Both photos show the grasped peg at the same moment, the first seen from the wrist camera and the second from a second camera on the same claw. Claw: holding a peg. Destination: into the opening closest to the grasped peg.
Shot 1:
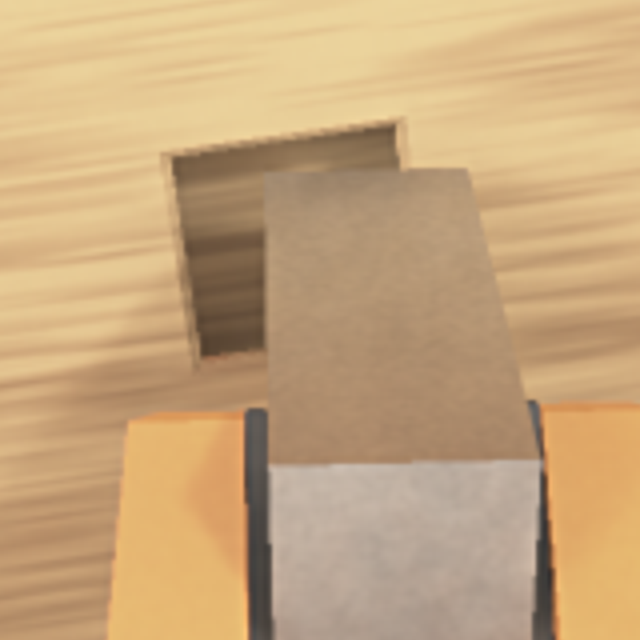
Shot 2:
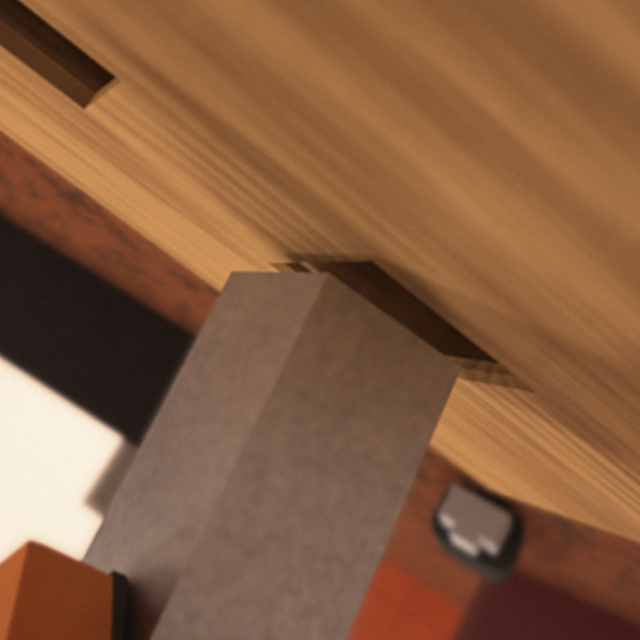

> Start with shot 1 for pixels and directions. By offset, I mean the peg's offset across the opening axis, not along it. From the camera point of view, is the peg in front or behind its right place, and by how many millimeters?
Behind, 1.5 mm

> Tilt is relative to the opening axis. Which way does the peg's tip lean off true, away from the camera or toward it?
Toward

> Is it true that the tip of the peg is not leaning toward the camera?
No

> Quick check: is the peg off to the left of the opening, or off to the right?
It's off to the right.

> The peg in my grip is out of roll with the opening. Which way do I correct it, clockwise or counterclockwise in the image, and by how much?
Counterclockwise, by 6°.

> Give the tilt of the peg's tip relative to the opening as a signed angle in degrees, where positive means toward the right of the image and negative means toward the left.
+5°

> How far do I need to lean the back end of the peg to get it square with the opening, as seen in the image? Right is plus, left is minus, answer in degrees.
5°
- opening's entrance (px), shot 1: [297, 250]
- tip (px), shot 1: [365, 263]
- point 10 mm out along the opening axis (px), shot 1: [309, 302]
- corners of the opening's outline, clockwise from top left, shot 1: [170, 160], [397, 127], [417, 335], [202, 366]
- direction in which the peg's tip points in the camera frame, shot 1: [0.00, -0.52, 0.86]
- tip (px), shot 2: [340, 317]
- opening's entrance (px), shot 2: [392, 322]
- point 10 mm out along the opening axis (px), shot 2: [333, 425]
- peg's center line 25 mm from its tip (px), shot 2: [200, 613]
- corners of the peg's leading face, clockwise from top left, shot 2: [231, 271], [328, 272], [461, 367], [350, 351]
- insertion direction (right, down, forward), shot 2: [0.53, -0.81, 0.25]
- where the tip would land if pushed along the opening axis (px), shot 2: [356, 291]
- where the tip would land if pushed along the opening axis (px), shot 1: [361, 250]

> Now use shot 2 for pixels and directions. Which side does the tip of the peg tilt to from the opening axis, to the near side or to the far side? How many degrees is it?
0 deg
